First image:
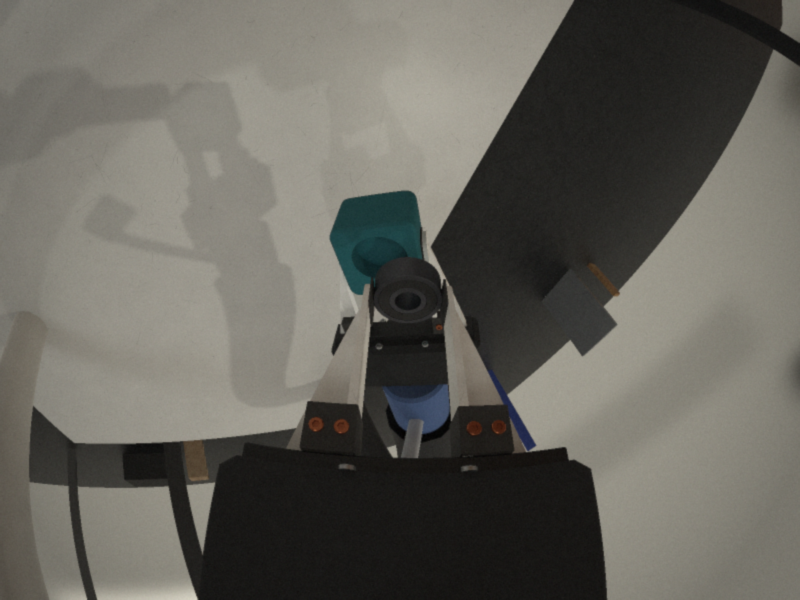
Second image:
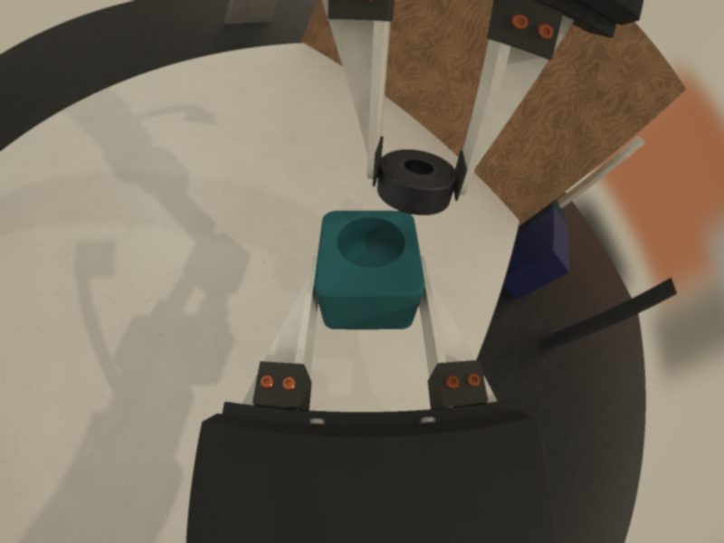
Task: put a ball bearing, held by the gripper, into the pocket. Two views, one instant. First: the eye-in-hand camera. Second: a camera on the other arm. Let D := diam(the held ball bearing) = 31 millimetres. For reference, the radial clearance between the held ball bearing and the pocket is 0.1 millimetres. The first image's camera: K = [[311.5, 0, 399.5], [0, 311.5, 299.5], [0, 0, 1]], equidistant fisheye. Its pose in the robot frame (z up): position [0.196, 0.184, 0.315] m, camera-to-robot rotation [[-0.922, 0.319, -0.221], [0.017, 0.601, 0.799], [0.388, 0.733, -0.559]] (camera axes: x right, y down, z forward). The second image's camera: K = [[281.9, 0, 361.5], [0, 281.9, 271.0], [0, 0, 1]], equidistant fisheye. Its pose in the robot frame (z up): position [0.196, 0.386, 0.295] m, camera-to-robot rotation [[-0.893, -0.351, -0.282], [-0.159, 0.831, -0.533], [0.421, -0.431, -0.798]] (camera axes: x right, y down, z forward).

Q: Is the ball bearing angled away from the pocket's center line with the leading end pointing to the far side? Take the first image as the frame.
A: yes
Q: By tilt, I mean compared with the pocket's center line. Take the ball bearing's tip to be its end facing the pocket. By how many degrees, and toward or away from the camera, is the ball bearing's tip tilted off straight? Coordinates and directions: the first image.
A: 3.0 degrees, away from the camera.
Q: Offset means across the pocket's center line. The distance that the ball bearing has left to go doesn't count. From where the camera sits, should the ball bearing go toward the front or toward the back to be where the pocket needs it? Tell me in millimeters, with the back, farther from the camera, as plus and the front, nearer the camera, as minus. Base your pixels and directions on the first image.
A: +9 mm
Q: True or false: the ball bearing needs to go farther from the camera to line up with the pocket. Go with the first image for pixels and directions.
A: True
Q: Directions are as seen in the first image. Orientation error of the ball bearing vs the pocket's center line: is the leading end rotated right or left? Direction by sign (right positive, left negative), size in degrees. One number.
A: -1.8
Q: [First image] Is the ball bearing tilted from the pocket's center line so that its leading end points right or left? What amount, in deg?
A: left, 1.8°
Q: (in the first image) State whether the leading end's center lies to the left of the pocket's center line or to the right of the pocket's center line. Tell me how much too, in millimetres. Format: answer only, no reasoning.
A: right, 15 mm
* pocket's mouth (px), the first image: (379, 259)
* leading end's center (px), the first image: (407, 282)
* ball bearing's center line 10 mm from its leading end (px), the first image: (407, 298)
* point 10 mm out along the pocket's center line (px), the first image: (377, 272)
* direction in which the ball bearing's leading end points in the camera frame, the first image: [0.02, -0.73, 0.69]
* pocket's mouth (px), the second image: (371, 240)
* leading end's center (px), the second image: (414, 191)
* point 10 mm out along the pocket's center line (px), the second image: (371, 224)
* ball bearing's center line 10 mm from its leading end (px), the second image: (418, 171)
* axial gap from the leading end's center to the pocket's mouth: 25 mm
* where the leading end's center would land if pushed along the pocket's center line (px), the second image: (407, 232)
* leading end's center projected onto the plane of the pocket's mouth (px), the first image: (409, 249)
